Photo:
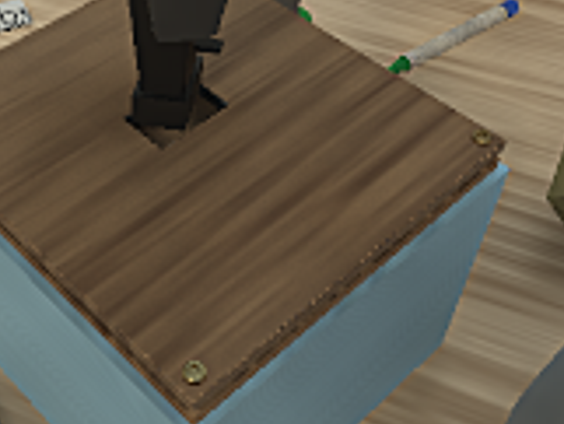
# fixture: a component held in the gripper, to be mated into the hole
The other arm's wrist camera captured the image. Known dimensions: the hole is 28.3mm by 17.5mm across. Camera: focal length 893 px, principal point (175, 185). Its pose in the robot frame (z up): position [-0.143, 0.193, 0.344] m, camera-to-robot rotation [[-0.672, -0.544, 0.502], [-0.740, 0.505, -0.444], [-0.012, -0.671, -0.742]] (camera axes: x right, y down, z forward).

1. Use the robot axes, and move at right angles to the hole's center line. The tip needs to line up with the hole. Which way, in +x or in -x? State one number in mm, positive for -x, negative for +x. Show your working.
Move right ≈ 2.8 mm, along [-0.66, -0.75, 0.00]
Move away from the camera ≈ -1.2 mm, along [0.75, -0.66, 0.00]
x: 2.8 × -0.66 + -1.2 × 0.75 = -2.7 mm
=> 2.7
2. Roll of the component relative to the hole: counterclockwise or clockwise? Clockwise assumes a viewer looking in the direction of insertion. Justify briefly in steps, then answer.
Across its tip, its midline runs from (142, 100) to (192, 107)
Matched to the hole, that would run from (151, 93) to (184, 115)
So it's rolled about 36° counterclockwise
=> counterclockwise
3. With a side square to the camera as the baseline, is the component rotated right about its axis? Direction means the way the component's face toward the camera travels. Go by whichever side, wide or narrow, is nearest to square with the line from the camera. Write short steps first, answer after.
Across its tip, its midline runs from (142, 100) to (192, 107)
Square to the camera, that would run from (142, 103) to (193, 104)
So it's rolled about 11° left
=> no
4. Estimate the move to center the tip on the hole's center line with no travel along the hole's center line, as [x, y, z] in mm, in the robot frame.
[-2.8, -1.3, 0.0]
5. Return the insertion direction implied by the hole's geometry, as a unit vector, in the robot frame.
[0.00, 0.00, -1.00]
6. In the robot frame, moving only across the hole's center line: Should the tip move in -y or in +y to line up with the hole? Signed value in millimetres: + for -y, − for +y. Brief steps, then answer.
Move right ≈ 2.8 mm, along [-0.66, -0.75, 0.00]
Move away from the camera ≈ -1.2 mm, along [0.75, -0.66, 0.00]
y: 2.8 × -0.75 + -1.2 × -0.66 = -1.3 mm
=> 1.3
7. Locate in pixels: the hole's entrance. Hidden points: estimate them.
(176, 111)
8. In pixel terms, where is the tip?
(167, 104)
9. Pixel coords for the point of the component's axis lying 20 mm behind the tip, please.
(169, 49)
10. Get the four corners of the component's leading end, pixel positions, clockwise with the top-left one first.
(151, 78), (199, 84), (184, 131), (133, 124)
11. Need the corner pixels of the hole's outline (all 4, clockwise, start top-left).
(124, 118), (190, 78), (227, 104), (161, 147)
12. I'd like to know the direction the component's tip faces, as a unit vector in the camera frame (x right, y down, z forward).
[-0.03, 0.77, 0.64]
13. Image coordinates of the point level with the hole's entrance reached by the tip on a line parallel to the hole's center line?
(167, 109)
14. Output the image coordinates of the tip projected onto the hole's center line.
(176, 106)
